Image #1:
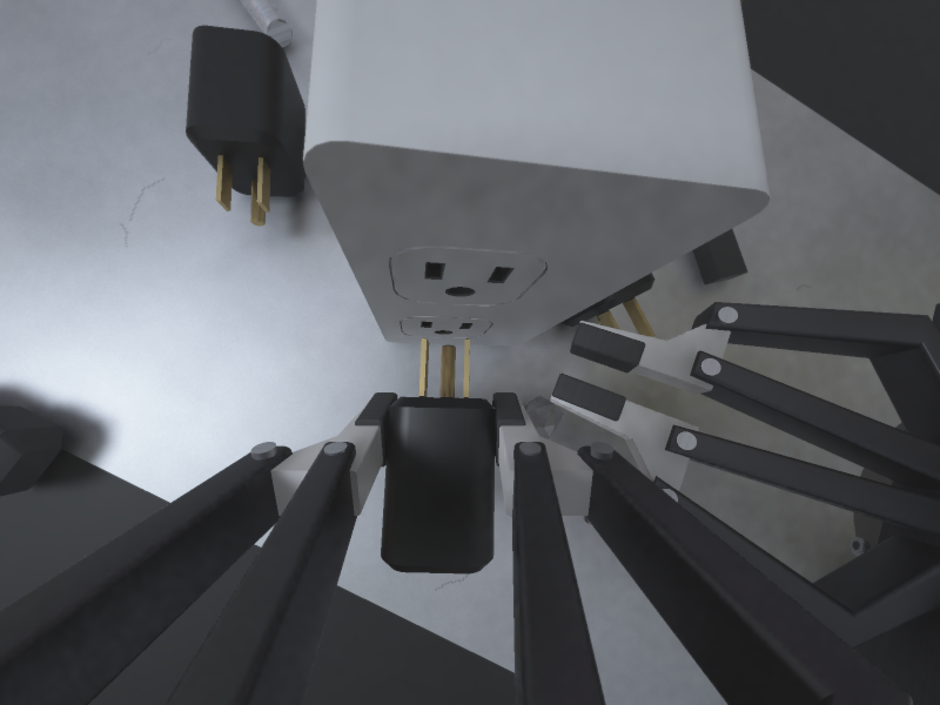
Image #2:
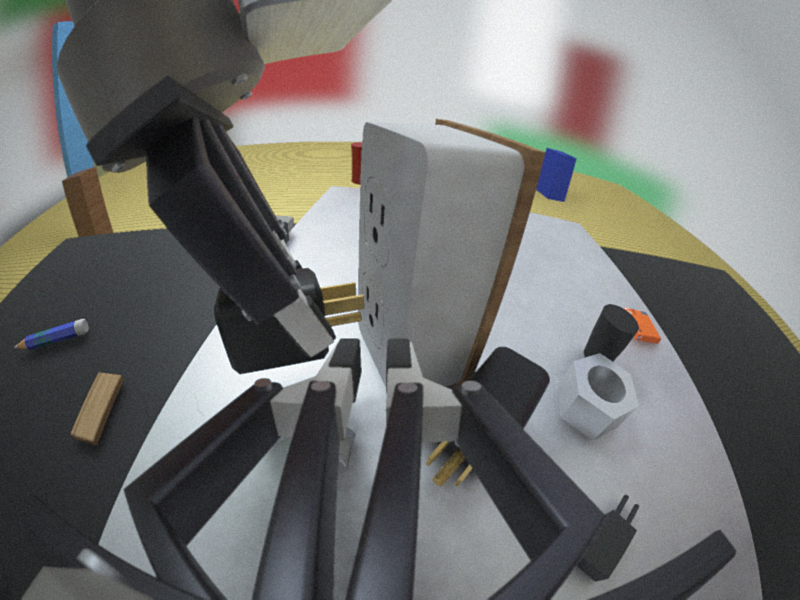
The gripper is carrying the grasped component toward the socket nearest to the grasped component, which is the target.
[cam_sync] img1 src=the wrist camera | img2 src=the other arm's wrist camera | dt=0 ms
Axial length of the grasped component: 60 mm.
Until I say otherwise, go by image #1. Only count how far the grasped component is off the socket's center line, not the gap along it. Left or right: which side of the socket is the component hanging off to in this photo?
right
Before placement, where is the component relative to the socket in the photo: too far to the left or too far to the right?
It's too far to the right.
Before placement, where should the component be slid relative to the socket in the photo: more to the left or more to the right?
It should be slid more to the left.
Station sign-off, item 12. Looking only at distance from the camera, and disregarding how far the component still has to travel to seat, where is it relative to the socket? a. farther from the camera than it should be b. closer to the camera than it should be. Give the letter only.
b
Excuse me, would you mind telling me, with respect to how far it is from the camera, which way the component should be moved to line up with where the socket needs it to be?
Farther from the camera
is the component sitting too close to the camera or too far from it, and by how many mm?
too close to the camera, 5.2 mm
